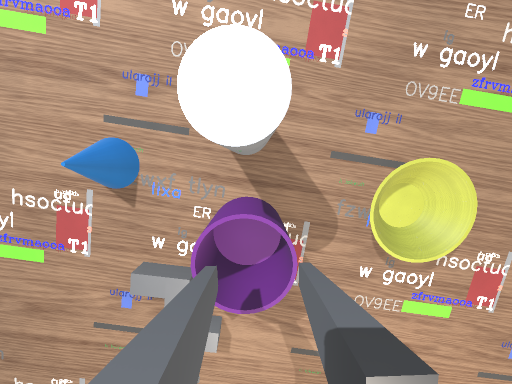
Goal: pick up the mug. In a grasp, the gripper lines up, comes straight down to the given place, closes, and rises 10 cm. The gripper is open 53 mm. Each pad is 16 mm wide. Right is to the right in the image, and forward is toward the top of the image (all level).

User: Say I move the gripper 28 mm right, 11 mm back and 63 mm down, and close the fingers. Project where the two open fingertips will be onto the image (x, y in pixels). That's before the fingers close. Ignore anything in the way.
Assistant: [258, 251] and [314, 249]

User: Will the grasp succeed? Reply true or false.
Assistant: true

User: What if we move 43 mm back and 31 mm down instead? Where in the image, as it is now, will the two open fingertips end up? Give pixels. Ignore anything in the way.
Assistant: [225, 305] and [289, 302]

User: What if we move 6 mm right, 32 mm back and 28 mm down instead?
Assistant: [231, 294] and [297, 291]
